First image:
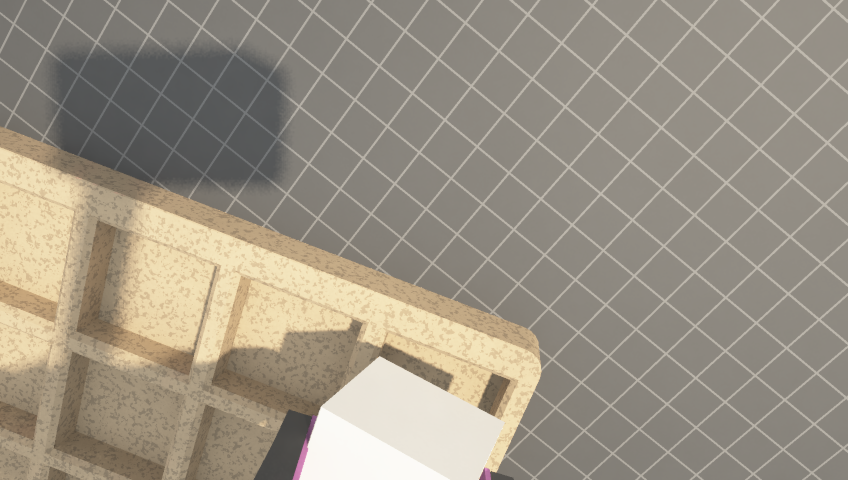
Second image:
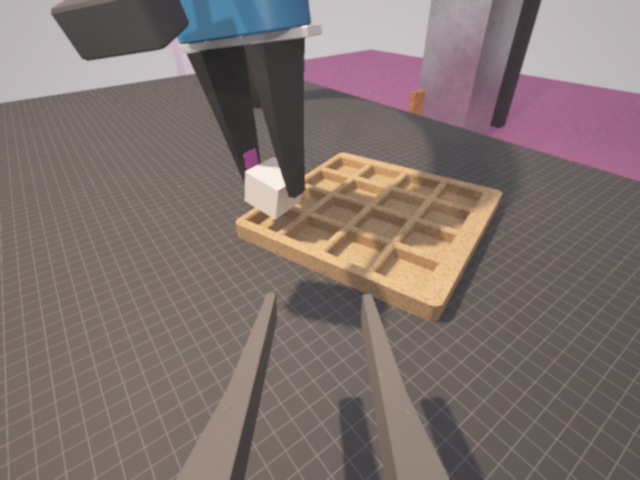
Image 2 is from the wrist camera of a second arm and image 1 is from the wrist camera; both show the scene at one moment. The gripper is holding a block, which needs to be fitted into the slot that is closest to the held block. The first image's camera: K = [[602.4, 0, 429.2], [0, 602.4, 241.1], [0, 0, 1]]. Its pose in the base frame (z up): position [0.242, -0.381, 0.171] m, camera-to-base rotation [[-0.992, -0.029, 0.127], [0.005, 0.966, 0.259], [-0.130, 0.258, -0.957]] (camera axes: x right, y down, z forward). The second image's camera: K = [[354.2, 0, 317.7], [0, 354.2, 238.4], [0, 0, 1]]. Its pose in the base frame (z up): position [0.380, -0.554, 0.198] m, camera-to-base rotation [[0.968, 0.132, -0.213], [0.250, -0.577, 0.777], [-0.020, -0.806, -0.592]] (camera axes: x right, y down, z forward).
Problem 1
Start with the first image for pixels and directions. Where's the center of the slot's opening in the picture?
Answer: [425, 413]
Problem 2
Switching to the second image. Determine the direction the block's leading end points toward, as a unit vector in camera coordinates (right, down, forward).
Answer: [-0.16, 0.72, 0.68]
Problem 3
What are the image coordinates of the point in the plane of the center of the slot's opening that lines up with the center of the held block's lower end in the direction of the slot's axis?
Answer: [274, 215]
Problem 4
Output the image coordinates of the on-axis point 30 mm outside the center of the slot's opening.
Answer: [271, 187]
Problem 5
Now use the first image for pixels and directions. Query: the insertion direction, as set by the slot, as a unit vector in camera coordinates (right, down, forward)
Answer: [0.13, -0.26, 0.96]
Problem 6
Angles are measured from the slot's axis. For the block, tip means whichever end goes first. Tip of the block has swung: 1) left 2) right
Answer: 2
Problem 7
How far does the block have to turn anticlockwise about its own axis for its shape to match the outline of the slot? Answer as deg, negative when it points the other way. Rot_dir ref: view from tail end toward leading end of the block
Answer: 0
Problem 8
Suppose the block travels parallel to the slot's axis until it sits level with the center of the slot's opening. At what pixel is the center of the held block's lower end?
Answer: [425, 413]
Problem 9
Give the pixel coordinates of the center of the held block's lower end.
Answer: [417, 444]
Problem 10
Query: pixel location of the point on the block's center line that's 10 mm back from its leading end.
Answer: [403, 463]
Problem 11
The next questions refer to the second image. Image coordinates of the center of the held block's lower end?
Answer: [272, 201]
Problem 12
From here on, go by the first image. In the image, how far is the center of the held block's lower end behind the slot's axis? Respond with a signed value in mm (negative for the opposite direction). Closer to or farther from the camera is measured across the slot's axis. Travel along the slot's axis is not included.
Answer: 0
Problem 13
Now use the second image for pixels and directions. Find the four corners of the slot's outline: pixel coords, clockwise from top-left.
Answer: [246, 218], [272, 201], [301, 212], [276, 231]
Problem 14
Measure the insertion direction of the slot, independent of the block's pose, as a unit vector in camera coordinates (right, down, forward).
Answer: [0.02, 0.81, 0.59]
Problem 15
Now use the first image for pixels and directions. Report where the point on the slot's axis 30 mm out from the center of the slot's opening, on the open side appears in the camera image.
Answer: [409, 478]
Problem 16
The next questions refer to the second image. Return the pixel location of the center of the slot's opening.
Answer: [274, 215]
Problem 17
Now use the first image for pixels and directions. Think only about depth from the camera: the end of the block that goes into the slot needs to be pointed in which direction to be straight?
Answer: Toward the camera
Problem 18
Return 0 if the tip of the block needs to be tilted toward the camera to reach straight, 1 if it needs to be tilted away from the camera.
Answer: 0
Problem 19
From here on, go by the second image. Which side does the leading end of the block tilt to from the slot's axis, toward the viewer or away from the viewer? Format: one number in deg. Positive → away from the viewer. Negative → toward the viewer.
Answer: 9
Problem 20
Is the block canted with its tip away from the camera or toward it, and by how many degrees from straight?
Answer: Tip away from the camera, 9°
